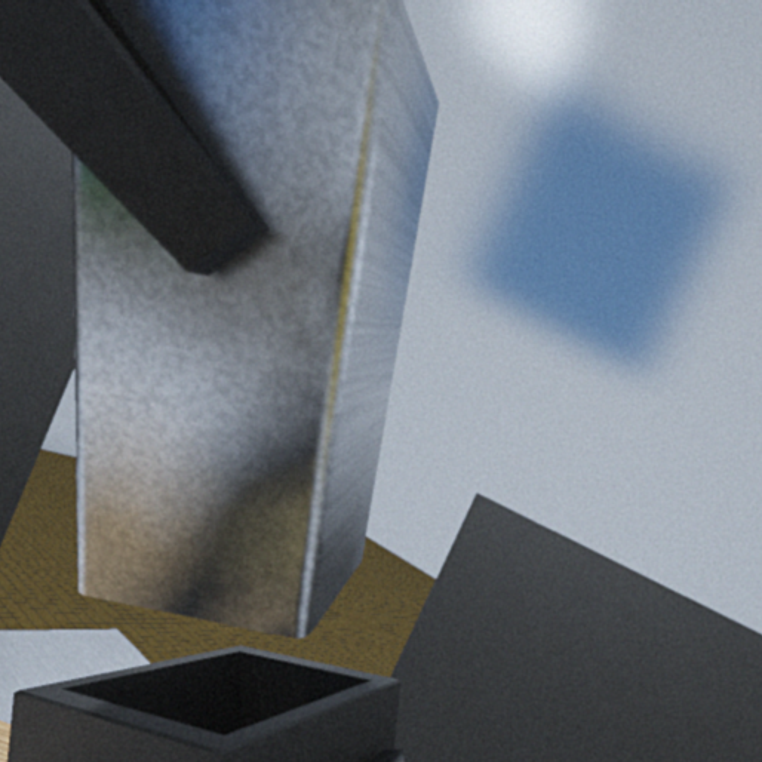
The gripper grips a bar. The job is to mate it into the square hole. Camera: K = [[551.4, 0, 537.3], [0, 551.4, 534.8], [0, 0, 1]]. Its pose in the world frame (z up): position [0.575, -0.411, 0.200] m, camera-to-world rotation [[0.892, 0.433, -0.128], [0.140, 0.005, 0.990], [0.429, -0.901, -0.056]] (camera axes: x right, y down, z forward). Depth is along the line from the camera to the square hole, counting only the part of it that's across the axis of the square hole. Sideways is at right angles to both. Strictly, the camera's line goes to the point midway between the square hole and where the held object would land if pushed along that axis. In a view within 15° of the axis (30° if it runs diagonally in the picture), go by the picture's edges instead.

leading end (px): [244, 571]
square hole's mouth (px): [233, 684]
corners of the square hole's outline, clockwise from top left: [60, 688], [239, 651], [372, 680], [224, 735]
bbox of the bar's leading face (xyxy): [69, 518, 364, 640]
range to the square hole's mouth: 10.2 cm
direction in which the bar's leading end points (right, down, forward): [-0.26, 0.91, 0.33]
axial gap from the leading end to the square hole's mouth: 18 mm
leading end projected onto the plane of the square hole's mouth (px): [232, 684]
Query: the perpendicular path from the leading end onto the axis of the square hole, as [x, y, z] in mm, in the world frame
[0.0, 0.1, 0.0]
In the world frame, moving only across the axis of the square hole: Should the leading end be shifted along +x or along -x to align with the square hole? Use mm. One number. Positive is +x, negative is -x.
0
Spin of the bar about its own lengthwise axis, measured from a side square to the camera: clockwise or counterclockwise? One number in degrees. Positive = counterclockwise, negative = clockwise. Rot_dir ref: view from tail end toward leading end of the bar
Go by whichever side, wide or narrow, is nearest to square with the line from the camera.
-22.4
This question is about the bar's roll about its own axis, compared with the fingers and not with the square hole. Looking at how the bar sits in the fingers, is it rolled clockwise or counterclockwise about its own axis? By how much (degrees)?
0.0 degrees
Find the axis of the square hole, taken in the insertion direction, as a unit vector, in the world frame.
[0.34, 0.00, -0.94]
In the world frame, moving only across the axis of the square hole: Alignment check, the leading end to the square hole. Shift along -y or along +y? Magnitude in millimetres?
0 mm
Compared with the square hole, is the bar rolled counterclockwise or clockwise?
counterclockwise
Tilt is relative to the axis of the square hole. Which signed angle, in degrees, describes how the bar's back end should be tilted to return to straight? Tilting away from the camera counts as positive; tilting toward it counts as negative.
+20.8°
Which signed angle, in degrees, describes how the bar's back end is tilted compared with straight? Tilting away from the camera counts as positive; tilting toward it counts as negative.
-20.8°
